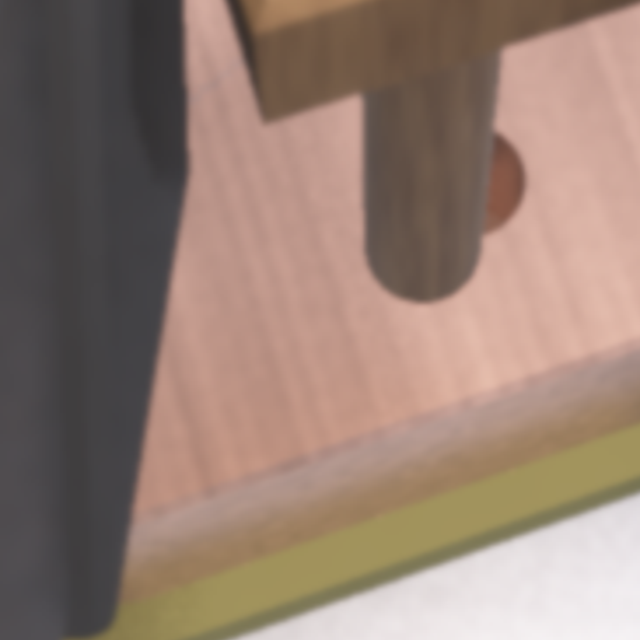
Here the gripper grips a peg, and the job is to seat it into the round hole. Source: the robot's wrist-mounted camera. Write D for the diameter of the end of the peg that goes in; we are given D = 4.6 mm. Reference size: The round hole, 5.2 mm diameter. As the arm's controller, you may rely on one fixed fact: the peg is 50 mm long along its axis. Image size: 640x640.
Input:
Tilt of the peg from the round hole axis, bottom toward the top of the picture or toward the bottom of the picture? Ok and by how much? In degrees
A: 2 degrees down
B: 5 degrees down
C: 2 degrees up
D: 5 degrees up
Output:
A

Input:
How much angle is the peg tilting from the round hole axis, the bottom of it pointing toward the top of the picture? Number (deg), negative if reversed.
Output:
-2

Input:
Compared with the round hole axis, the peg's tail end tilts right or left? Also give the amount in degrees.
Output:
1 degree right

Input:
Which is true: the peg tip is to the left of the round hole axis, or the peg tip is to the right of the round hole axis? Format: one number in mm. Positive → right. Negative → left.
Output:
-1.8

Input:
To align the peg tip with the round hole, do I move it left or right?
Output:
right

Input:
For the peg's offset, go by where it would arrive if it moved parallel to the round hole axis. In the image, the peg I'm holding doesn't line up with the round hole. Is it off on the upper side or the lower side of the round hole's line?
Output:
lower

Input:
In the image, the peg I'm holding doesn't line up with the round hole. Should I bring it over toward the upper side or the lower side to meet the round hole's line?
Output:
upper

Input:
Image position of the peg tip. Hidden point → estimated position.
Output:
(422,248)

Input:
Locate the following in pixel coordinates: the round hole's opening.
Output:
(468,180)

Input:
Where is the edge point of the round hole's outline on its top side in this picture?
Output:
(468,123)

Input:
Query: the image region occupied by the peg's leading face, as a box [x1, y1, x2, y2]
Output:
[380, 207, 464, 291]

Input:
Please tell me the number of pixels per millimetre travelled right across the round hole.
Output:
22.3

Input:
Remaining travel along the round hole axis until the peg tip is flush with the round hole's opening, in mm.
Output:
16.5 mm

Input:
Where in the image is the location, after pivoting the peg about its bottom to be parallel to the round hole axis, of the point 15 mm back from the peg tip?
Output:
(418,139)

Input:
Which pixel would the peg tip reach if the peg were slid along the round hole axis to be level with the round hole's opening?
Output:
(426,343)

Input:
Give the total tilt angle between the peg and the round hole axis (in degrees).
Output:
2
